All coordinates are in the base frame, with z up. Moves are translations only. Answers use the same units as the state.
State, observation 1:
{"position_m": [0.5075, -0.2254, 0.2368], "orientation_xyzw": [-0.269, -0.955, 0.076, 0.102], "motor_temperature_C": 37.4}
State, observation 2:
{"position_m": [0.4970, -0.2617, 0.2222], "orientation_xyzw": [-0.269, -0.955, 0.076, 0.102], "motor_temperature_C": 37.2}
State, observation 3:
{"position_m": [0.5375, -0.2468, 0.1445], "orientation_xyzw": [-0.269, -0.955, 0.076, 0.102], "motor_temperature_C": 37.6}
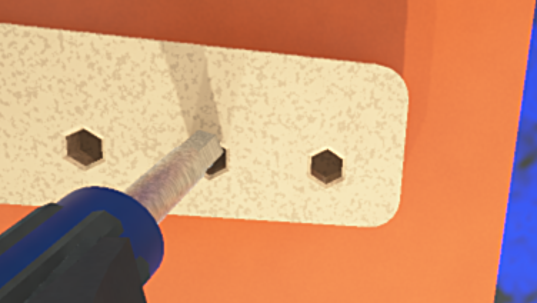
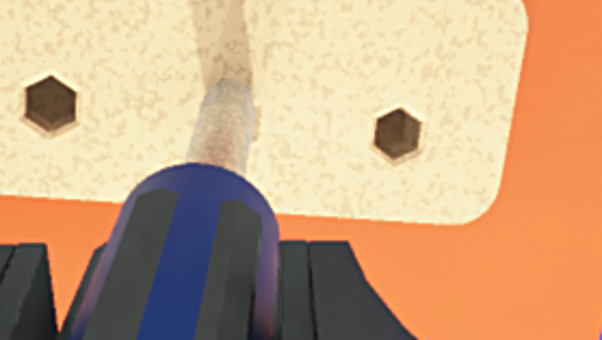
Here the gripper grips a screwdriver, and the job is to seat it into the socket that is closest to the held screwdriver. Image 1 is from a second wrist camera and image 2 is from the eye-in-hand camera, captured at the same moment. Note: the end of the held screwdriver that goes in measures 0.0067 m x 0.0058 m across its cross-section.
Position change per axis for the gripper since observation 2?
[0.0405, 0.0149, -0.0777]
